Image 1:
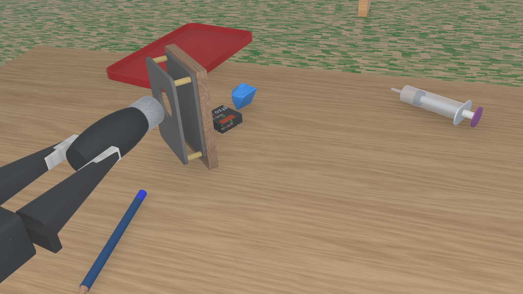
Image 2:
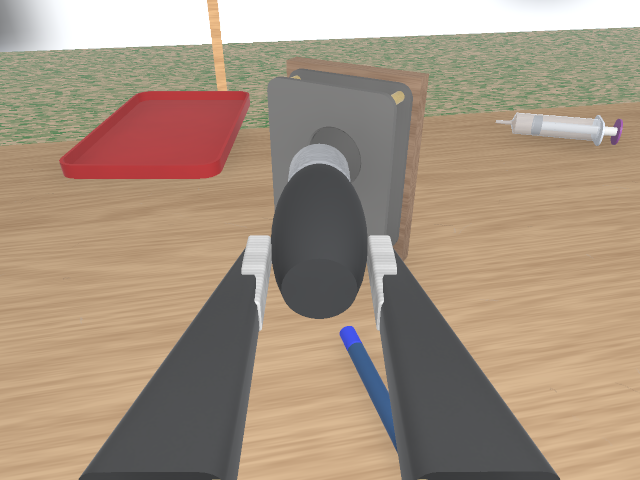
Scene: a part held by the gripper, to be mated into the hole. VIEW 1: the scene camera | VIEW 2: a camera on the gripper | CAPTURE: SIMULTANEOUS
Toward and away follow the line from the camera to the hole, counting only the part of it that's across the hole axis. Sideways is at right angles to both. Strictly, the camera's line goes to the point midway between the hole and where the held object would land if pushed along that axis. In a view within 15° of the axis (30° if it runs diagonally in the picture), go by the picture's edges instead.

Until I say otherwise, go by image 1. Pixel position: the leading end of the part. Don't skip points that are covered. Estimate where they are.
(152, 109)
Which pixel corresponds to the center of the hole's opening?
(164, 103)
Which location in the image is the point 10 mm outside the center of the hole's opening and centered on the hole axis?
(154, 106)
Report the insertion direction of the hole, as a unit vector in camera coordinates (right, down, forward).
[0.86, -0.32, 0.40]
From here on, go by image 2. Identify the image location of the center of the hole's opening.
(333, 157)
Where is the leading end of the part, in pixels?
(319, 170)
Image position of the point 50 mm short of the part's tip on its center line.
(319, 224)
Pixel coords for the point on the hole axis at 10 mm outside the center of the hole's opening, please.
(322, 164)
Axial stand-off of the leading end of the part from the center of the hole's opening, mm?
12.1 mm
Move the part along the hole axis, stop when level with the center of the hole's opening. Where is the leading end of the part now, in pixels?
(332, 162)
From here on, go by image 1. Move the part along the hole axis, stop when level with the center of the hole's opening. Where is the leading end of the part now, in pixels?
(165, 105)
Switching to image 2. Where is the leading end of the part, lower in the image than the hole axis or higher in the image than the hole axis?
lower
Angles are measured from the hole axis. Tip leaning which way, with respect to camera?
Away from the camera.
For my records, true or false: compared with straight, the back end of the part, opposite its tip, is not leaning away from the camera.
True
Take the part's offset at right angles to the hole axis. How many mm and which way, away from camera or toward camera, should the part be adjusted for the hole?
2.0 mm toward the camera.
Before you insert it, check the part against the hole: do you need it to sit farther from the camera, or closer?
Closer
